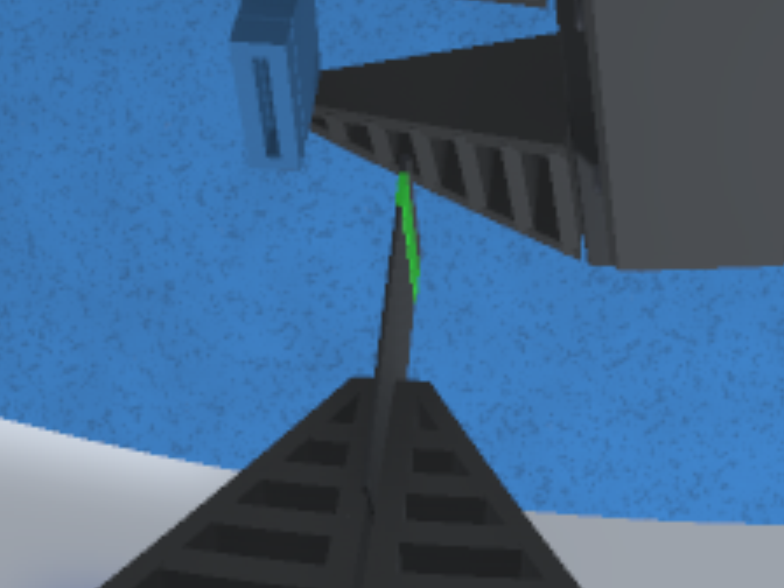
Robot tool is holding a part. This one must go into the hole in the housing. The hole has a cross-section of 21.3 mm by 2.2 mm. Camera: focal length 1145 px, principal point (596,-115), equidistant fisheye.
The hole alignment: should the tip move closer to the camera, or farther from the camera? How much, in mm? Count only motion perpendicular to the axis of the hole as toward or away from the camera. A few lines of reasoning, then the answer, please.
Tip at (411,205), hole at (265,110)
Gap along the axis ≈ 12.9 mm
Pushed straight in, it lands at (418,139)
Its miss has a component of 0.1 px farther from the camera
Scale that way ≈ 4.42 px/mm
Offset = 0.1 / 4.42 = 0.0 mm
Answer: 0.0 mm

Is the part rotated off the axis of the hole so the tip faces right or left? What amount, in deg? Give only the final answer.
Right, 1°

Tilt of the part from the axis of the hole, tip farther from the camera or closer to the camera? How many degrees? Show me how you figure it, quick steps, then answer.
Tip at (411,205)
30 mm back along its center line: (392,370)
If it were straight, that would be at (394,384)
The difference has a component of 12.4 px closer to the camera
At about 3.91 px/mm, that's 12.4 / 3.91 = 3.2 mm
Its back end leans asin(3.2 / 30) = 6° that way, so its tip points farther from the camera
Answer: Farther, 6°

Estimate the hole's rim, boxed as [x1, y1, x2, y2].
[251, 58, 279, 157]

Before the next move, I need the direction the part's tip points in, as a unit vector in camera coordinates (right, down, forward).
[-0.04, -0.48, 0.88]

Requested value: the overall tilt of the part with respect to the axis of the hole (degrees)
6°
